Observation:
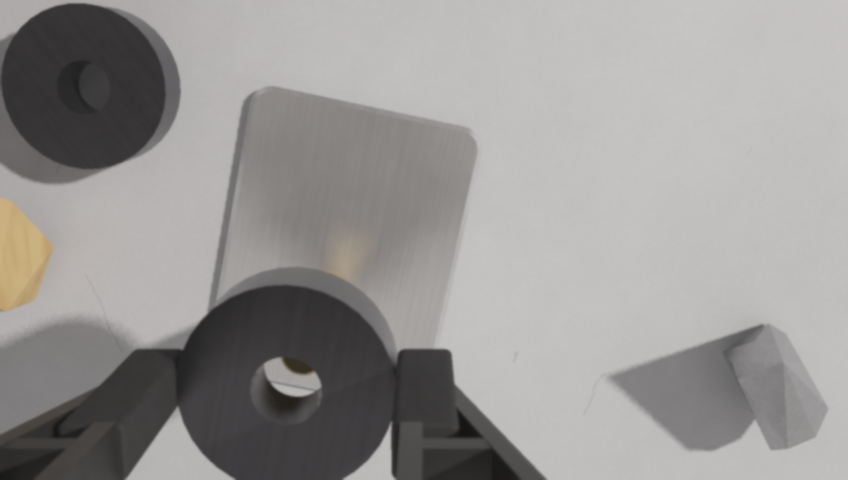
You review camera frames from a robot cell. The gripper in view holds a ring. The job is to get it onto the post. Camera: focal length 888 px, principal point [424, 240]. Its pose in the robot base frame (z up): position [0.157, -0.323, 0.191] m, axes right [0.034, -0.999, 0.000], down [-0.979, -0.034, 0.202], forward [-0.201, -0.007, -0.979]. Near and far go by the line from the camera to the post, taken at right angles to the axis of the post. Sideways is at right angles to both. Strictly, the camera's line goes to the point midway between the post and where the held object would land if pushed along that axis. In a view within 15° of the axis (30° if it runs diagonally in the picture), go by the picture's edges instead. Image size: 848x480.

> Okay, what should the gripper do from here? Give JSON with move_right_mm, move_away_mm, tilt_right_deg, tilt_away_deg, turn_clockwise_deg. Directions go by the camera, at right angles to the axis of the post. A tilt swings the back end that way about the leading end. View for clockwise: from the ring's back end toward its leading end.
{"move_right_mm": 0.2, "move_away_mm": 0.4, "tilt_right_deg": 0, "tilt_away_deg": 0, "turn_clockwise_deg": 0}

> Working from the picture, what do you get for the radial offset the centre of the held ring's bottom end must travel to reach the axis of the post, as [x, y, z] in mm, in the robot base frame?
[-0.4, 0.0, 0.0]

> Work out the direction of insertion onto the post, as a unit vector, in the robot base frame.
[0.00, 0.00, -1.00]

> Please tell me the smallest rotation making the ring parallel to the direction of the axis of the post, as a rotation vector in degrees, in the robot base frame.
[0, 0, 0]

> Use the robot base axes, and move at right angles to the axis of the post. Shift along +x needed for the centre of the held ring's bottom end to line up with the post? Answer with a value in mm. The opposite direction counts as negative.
-0.4

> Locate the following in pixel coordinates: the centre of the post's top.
[302, 355]

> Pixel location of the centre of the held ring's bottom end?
[297, 365]

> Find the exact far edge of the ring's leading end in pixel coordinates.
[261, 451]

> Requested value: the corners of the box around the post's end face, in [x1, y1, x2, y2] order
[282, 336, 321, 373]

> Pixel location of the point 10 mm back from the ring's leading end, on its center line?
[286, 389]

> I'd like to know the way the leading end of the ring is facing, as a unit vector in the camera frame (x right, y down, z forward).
[0.00, -0.20, 0.98]

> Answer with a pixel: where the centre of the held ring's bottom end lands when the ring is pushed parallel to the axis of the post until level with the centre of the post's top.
[302, 352]

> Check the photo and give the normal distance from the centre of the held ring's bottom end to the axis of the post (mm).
0.4 mm
